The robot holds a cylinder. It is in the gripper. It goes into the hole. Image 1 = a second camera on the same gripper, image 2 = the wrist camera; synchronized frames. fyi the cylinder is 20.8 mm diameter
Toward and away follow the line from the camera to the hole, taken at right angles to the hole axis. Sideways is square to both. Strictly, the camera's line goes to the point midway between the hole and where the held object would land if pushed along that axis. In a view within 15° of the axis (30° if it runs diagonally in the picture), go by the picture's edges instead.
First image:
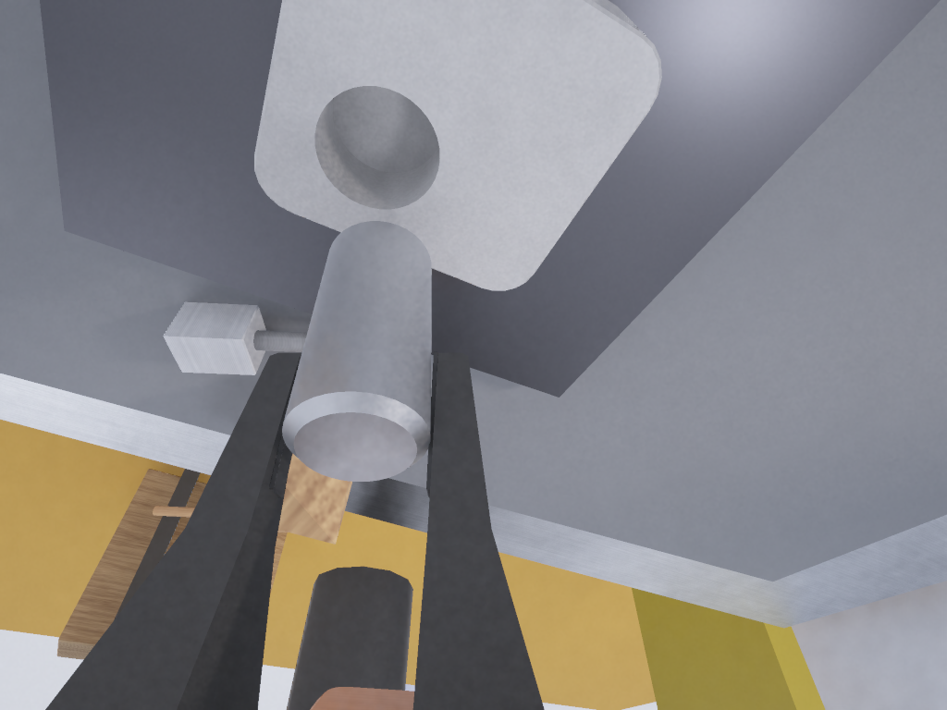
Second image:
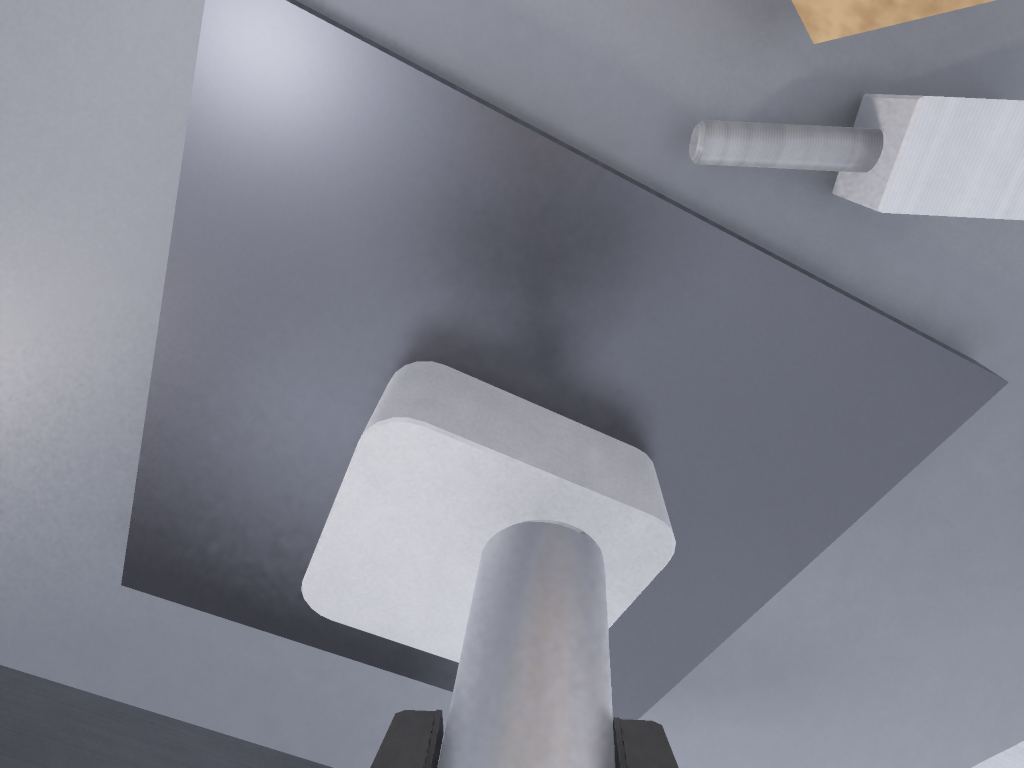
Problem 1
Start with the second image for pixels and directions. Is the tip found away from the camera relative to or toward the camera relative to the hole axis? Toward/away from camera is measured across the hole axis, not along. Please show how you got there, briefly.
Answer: The second image: tip at [542, 559], hole at [543, 564]
The first image: tip at [381, 261], hole at [378, 153]
Let g be the gap along the axis, d the offset away from the second image's camera, and s the offset to the right in the second image
s ≈ -0.1 mm
In the second image it looks -0.9 mm out along the axis: 0.74 g + 0.67 d = -0.9
In the first image it looks 19.5 mm out along the axis: 0.42 g - 0.82 d + 0.38 s = 19.5
Solving: g = 13.9 mm, d = -16.7 mm
Final answer: Toward
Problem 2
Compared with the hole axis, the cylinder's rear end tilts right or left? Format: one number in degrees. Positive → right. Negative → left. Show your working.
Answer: Tip at [542, 559]
30 mm back along its center line: [528, 750]
If it were straight, that would be at [541, 750]
The difference has a component of 13.8 px left
At about 8.22 px/mm, that's 13.8 / 8.22 = 1.7 mm
Its rear end leans asin(1.7 / 30) = 3° that way, so its tip points right
Final answer: -3
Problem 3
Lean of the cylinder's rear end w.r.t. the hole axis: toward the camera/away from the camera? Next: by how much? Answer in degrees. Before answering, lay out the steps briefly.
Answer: Tip at [542, 559]
30 mm back along its center line: [528, 750]
If it were straight, that would be at [541, 750]
The difference has a component of 0.5 px away from the camera
At about 4.4 px/mm, that's 0.5 / 4.4 = 0.1 mm
Its rear end leans asin(0.1 / 30) = 0° that way
Final answer: 0°
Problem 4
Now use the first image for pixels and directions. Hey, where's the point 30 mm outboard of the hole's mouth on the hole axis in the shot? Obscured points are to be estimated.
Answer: [352, 232]
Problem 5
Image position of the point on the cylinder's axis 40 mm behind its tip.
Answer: [361, 413]
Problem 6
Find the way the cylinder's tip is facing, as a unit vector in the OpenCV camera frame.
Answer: [-0.06, -0.71, 0.71]
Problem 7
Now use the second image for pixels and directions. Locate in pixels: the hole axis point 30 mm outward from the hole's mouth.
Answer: [542, 712]
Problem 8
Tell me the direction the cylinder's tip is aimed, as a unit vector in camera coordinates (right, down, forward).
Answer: [0.11, -0.49, 0.86]
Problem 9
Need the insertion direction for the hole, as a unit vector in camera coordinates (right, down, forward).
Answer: [0.05, -0.49, 0.87]
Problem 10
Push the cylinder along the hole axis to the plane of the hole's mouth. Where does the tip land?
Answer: [542, 503]
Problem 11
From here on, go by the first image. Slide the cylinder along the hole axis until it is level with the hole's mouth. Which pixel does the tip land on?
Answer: [389, 226]
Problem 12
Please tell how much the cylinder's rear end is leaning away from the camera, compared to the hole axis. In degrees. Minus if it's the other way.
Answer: -1
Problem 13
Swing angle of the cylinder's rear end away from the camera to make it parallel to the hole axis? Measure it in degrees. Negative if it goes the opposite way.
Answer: 1
